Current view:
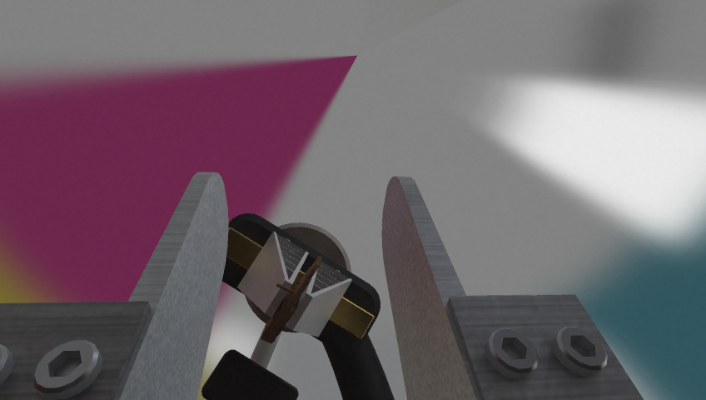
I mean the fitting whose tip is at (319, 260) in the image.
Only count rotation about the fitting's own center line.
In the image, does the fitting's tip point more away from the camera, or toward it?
toward
